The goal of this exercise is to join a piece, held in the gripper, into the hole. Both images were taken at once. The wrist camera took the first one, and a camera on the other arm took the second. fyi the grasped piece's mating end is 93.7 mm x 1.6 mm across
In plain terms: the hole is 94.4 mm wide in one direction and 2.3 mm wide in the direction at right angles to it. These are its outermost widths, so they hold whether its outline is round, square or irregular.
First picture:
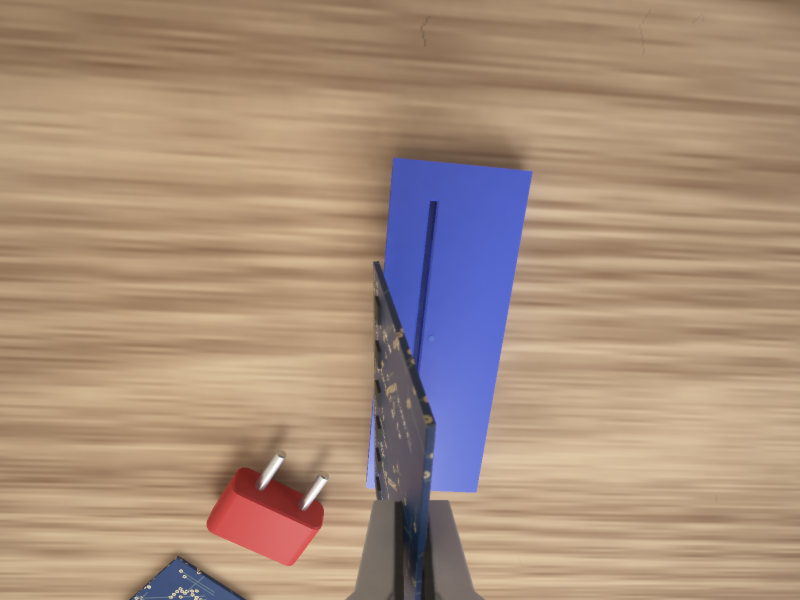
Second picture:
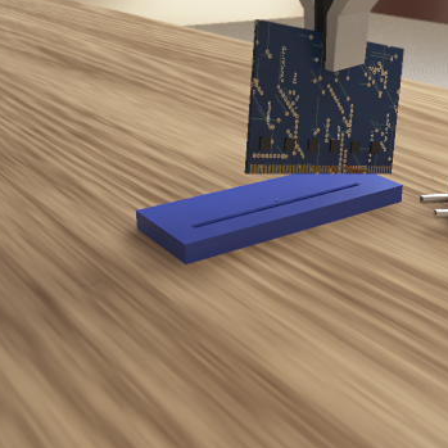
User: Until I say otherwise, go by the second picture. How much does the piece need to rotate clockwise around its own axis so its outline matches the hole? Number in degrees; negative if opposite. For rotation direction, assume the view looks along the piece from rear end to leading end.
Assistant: 5
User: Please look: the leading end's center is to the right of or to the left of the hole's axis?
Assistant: right
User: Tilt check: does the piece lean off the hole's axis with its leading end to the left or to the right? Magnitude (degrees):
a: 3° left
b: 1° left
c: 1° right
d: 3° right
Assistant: a
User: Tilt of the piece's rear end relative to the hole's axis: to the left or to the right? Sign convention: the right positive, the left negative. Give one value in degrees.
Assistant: 3
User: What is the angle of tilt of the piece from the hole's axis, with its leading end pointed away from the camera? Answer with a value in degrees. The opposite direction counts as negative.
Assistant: -14
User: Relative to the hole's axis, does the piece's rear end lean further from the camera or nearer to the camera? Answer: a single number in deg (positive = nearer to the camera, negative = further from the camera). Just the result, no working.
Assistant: -14
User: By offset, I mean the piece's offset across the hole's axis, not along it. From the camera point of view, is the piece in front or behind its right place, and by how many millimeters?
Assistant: In front, 2 mm
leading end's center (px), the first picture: [376, 392]
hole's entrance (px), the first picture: [418, 337]
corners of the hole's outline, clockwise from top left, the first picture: [429, 206], [436, 206], [409, 447], [403, 447]
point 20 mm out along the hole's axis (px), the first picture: [424, 362]
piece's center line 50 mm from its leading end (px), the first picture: [407, 537]
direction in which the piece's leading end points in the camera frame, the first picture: [-0.19, -0.49, 0.85]
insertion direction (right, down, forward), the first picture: [-0.05, -0.30, 0.95]
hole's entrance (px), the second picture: [282, 203]
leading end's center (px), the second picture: [325, 174]
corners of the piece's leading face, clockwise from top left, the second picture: [249, 173], [385, 173], [388, 174], [251, 174]
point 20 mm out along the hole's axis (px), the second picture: [283, 162]
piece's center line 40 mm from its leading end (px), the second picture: [333, 84]
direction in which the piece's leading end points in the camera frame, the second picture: [-0.08, 0.98, 0.16]
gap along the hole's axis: 16 mm
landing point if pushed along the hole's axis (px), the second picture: [323, 206]
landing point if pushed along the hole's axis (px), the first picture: [376, 370]
